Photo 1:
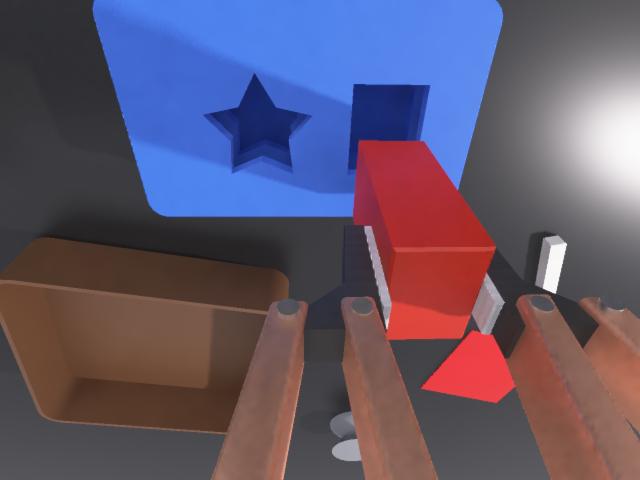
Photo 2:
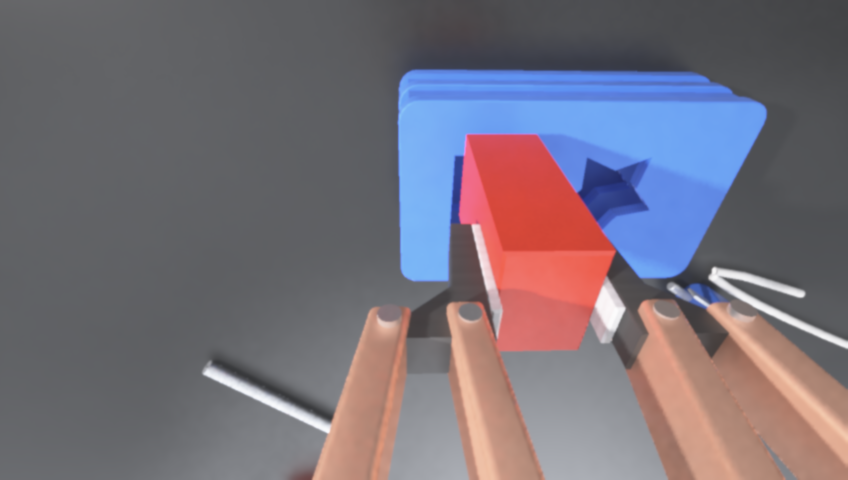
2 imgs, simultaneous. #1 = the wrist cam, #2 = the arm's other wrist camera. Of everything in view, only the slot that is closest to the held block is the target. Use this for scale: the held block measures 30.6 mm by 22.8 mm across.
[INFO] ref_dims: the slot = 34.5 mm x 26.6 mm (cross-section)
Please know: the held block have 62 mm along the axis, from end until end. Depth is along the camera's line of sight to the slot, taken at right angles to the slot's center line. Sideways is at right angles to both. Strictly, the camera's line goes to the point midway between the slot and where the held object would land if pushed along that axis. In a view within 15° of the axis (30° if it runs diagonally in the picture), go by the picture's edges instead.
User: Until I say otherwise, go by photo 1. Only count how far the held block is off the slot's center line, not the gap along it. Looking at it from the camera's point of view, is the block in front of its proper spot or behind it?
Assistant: behind
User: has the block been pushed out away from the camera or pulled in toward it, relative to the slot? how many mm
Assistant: pushed out away from the camera, 12 mm
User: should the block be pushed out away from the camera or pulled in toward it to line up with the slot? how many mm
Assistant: pulled in toward the camera, 12 mm
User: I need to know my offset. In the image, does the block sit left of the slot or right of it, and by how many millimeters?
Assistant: Left of it, 7 mm
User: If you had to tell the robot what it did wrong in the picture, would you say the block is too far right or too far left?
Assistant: I'd say it's too far left.
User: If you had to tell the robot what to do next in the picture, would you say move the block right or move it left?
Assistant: I'd say move it right.
